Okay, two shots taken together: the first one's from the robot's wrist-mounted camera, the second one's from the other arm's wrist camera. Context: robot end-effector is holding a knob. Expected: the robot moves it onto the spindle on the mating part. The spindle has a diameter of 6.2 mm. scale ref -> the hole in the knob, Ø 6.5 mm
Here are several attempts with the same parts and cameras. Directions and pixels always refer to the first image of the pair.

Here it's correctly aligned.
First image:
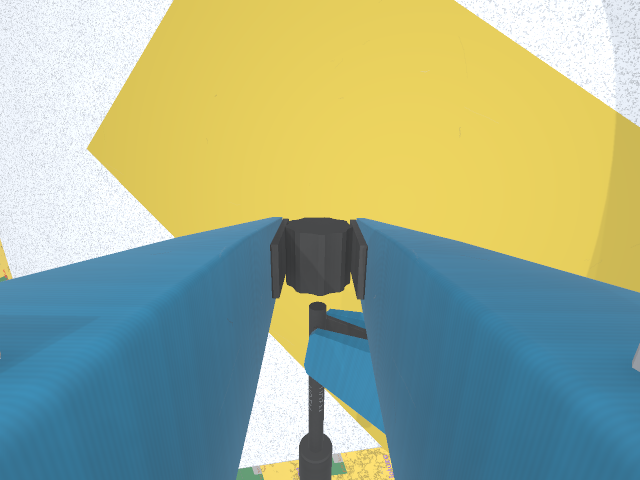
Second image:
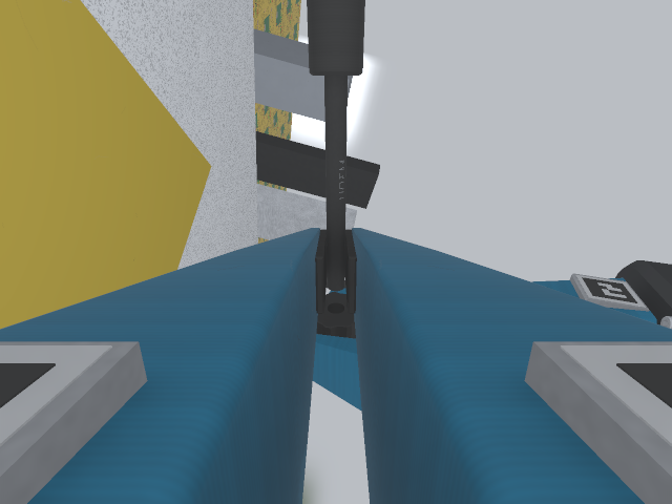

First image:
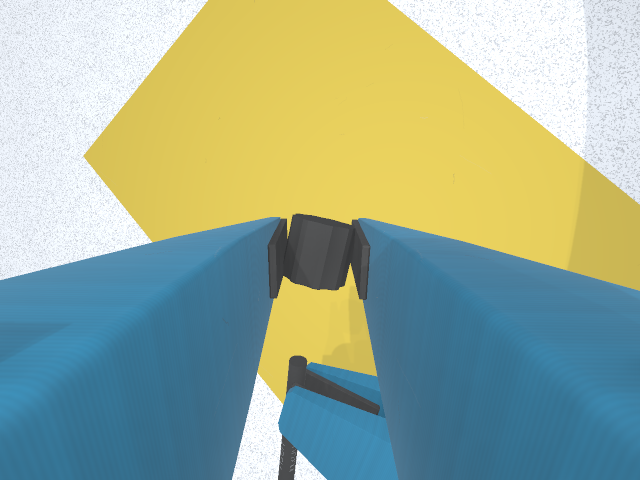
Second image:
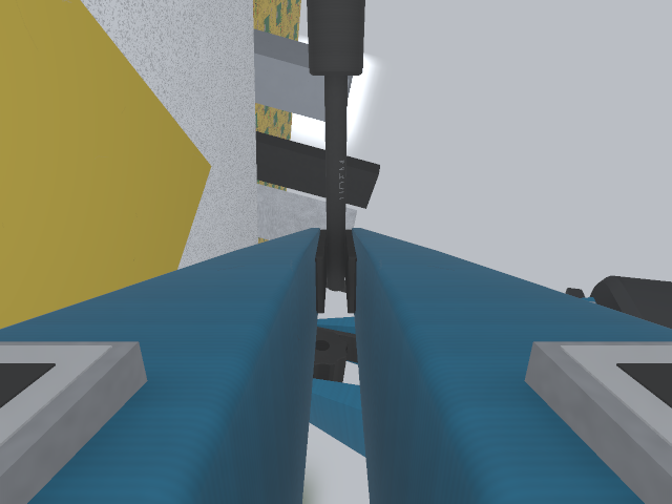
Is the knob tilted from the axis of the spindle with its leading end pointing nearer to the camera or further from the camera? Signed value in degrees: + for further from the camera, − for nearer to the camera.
-4.5
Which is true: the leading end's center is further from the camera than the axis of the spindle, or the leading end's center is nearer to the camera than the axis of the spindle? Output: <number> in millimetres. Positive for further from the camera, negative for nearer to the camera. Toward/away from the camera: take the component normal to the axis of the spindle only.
5
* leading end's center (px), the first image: (312, 278)
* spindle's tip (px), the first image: (298, 360)
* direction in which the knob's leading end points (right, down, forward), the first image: [-0.22, 0.96, 0.16]

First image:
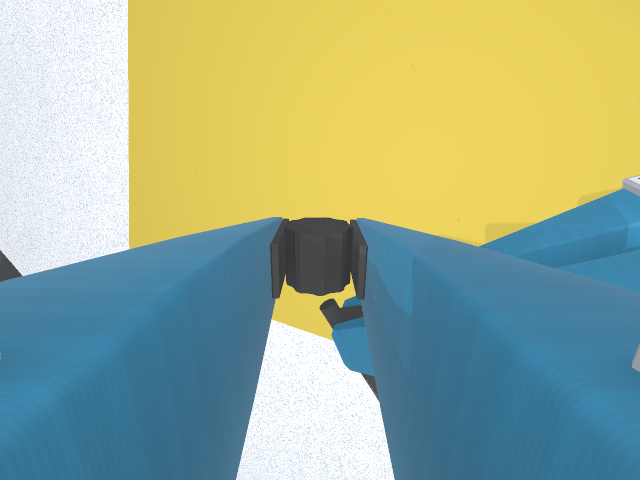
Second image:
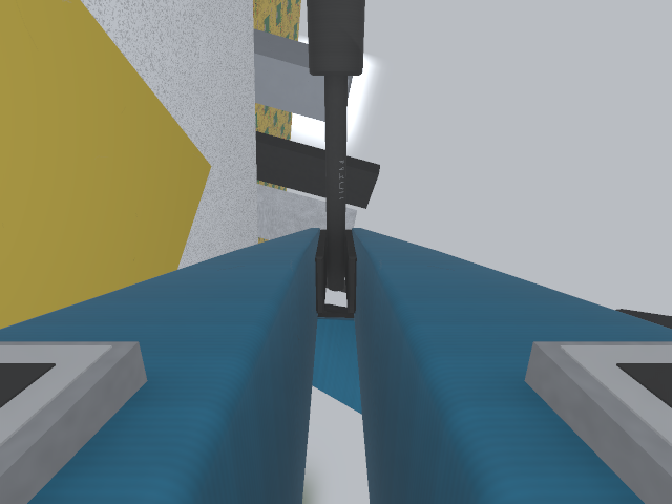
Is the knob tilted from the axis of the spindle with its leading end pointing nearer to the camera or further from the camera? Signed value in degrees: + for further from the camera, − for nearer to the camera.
10.0
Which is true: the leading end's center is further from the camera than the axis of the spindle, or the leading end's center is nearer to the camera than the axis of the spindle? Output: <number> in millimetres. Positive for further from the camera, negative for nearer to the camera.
0
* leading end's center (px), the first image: (318, 280)
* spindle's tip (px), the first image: (327, 304)
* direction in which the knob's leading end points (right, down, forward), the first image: [-0.02, 0.95, 0.31]

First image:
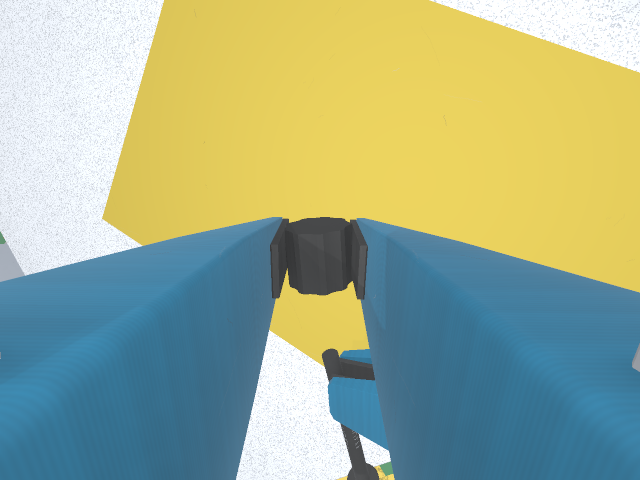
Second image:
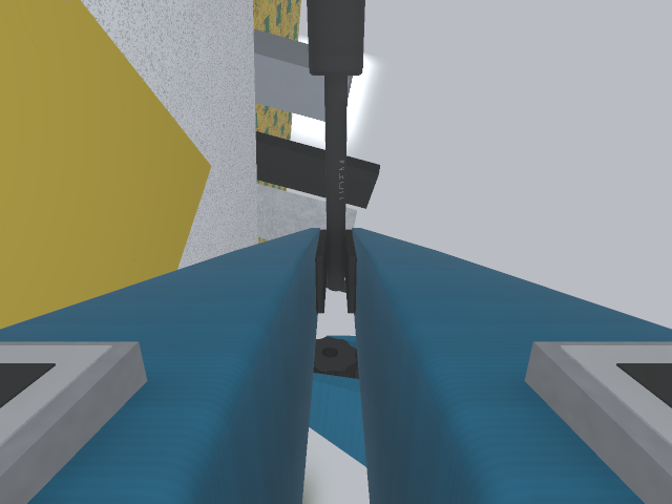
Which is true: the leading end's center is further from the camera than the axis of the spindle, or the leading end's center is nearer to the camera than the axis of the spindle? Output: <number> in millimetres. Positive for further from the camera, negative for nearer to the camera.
1
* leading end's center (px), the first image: (321, 280)
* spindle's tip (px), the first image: (329, 354)
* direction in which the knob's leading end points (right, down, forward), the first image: [0.07, 0.95, 0.30]

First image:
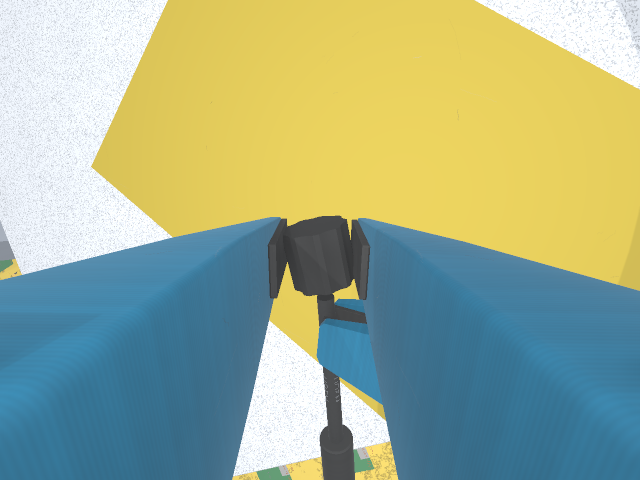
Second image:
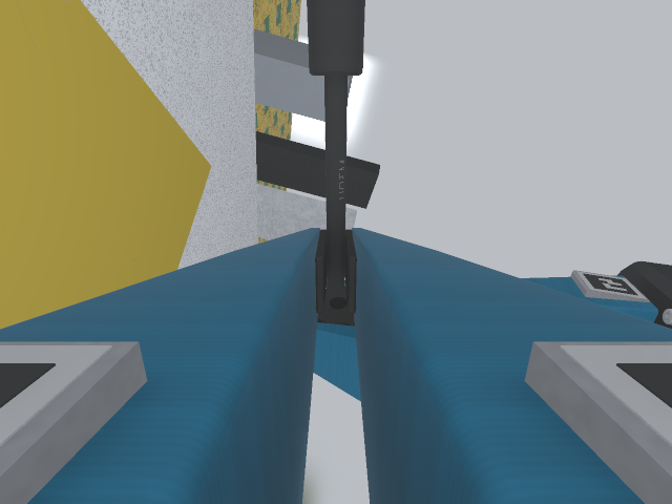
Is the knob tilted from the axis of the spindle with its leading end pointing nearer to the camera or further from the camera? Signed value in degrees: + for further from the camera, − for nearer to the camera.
0.1
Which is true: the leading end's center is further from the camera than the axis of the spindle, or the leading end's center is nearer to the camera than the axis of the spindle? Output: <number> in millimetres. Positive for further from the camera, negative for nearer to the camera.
-1
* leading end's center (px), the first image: (325, 280)
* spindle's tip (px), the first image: (325, 296)
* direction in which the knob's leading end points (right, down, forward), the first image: [0.20, 0.93, 0.31]
